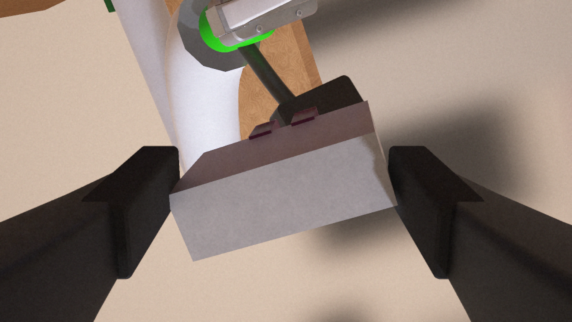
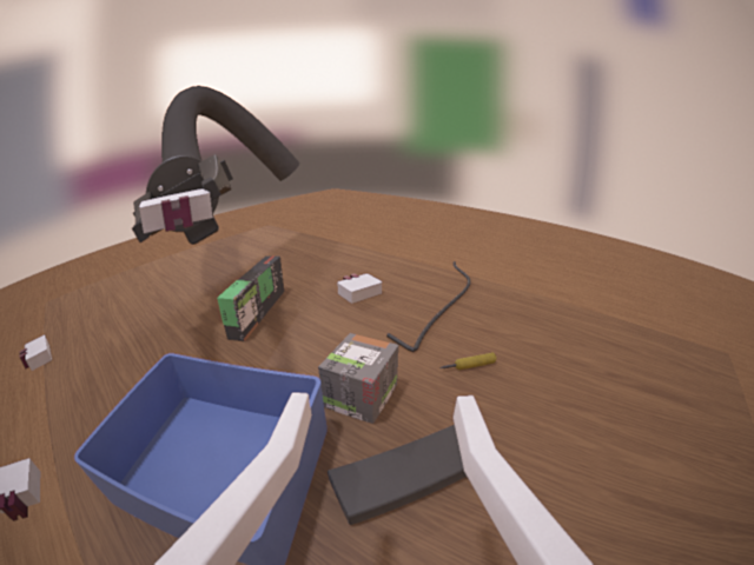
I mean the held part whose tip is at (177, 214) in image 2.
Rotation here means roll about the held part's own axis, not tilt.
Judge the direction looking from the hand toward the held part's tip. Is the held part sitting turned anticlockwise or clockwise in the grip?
Anticlockwise

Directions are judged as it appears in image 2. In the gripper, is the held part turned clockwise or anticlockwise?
Clockwise

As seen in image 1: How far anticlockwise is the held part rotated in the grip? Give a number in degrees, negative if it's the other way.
19

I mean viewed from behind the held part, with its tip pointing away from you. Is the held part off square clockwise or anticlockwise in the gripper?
Anticlockwise

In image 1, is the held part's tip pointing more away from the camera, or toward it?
Away
